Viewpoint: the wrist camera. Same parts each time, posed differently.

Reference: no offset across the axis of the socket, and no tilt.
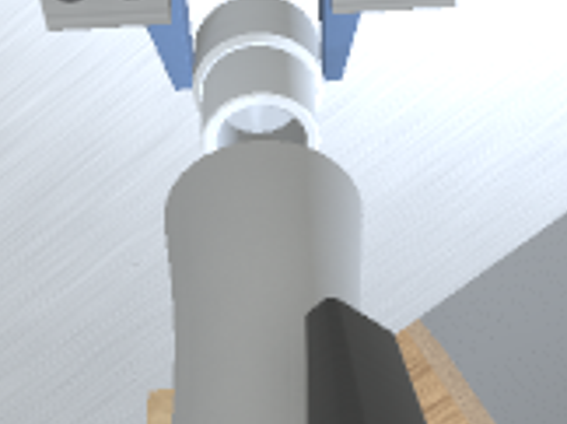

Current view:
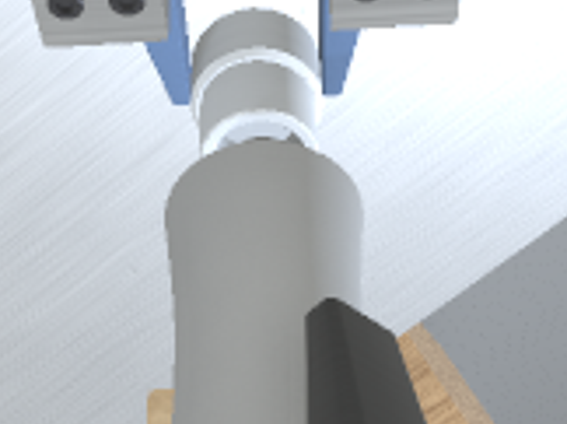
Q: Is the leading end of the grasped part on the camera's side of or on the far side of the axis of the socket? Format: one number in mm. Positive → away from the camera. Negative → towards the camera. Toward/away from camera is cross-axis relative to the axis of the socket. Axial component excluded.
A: -0.4

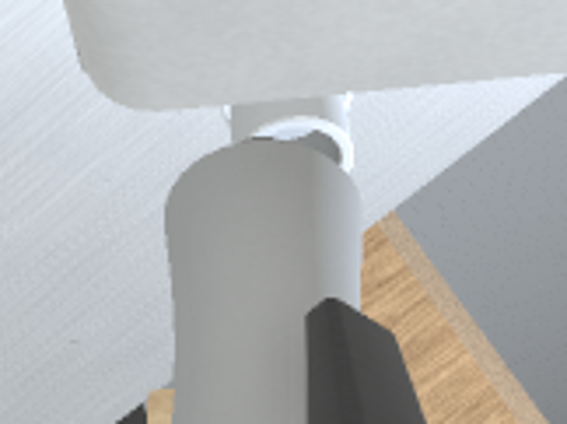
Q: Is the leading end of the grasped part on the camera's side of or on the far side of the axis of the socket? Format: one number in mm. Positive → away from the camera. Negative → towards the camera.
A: -1.0
